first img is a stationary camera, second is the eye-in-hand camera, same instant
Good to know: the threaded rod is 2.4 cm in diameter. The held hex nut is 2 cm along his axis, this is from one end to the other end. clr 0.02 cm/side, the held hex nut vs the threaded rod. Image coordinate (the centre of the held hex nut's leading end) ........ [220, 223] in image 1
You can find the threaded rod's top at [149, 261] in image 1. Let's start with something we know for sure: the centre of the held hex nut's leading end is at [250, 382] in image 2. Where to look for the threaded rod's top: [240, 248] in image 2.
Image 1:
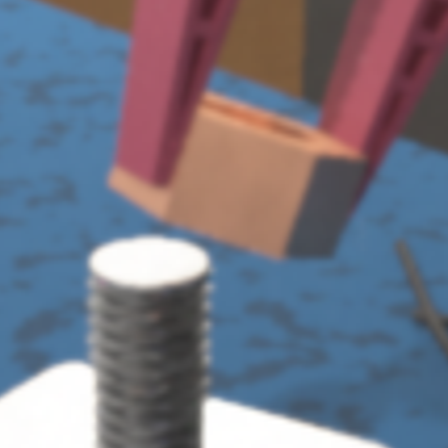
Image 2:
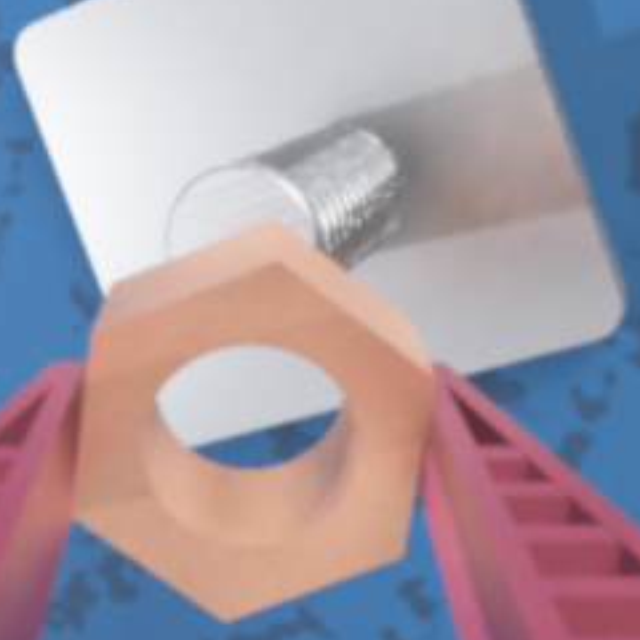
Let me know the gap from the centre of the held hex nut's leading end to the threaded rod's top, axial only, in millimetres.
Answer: 11.1

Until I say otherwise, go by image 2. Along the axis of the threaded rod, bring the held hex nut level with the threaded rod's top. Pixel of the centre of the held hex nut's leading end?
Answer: [279, 357]

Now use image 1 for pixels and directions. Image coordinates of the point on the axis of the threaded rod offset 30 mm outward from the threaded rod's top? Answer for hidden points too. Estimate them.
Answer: [150, 111]

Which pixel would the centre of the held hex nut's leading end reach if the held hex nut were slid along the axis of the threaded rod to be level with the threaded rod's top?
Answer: [219, 278]

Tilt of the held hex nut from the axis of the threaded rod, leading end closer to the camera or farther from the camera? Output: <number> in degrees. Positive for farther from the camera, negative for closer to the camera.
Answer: -11

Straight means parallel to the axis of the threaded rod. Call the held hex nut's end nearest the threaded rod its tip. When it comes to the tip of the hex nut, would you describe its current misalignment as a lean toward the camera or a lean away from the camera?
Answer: Toward

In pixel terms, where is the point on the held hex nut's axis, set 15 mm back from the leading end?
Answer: [246, 147]

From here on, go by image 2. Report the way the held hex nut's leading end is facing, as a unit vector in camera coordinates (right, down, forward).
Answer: [0.00, -0.24, 0.97]

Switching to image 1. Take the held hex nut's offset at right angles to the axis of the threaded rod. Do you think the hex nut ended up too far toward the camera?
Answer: Yes

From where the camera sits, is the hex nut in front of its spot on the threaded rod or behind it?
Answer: in front

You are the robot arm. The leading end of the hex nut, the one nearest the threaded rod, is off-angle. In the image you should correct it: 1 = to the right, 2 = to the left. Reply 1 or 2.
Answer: 1

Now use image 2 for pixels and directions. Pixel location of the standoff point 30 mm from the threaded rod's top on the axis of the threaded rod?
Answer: [144, 303]

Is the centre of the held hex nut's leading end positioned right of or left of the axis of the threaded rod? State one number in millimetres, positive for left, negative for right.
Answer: -5.7

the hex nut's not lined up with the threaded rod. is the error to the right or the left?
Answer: to the right
